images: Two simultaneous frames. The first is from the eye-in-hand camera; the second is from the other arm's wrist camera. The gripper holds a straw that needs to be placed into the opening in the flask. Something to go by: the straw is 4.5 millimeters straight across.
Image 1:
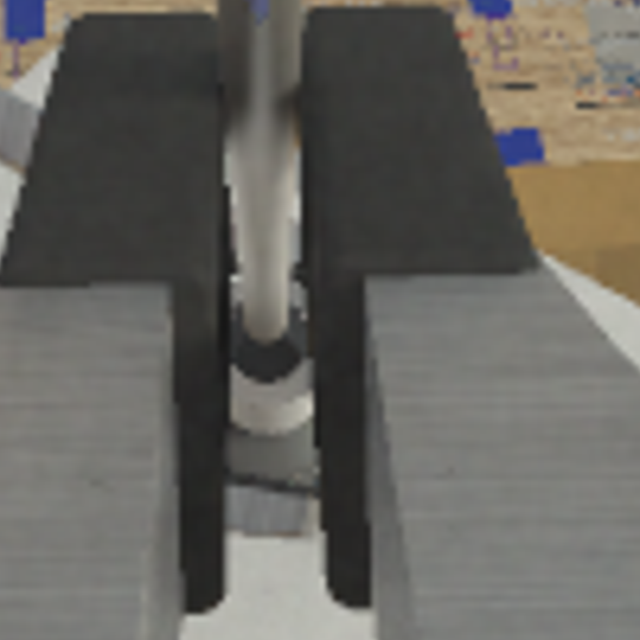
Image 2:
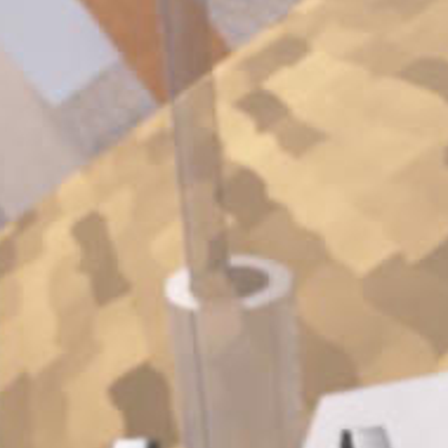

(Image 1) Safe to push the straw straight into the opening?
No. Move the straw 2.0 mm down in the image. Then guide it straight in.
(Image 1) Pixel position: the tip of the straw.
[265, 319]
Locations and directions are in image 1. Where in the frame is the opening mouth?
[267, 339]
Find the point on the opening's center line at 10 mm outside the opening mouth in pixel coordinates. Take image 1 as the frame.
[266, 326]
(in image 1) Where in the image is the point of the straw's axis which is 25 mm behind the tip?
[264, 284]
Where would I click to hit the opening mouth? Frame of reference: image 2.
[229, 282]
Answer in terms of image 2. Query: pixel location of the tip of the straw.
[210, 284]
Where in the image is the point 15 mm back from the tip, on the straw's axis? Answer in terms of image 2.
[197, 146]
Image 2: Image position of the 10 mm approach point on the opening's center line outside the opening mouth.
[220, 193]
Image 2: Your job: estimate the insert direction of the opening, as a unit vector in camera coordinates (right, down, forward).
[0.05, 0.91, 0.41]
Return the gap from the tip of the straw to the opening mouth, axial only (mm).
0.2
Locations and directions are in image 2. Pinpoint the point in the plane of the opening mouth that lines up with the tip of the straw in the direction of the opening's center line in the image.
[210, 285]
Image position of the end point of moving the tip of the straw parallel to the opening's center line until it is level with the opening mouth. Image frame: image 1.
[265, 319]
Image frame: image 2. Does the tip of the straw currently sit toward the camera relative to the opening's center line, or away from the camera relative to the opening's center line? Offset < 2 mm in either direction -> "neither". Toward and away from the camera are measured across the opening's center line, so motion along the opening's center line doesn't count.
neither
